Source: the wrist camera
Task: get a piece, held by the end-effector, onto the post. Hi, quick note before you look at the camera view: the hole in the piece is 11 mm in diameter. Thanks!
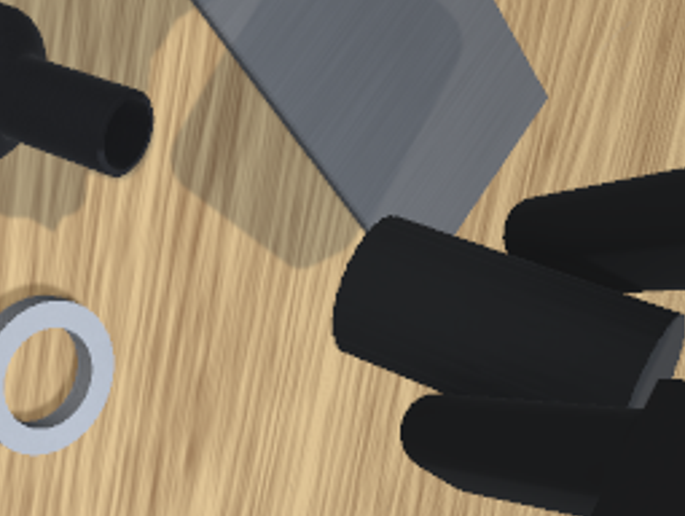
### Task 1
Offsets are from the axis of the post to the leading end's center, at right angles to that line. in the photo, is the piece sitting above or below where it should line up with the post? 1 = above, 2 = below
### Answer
2

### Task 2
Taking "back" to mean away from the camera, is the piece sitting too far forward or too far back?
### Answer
too far forward

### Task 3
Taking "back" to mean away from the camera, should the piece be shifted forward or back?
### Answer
back

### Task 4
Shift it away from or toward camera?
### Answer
Away
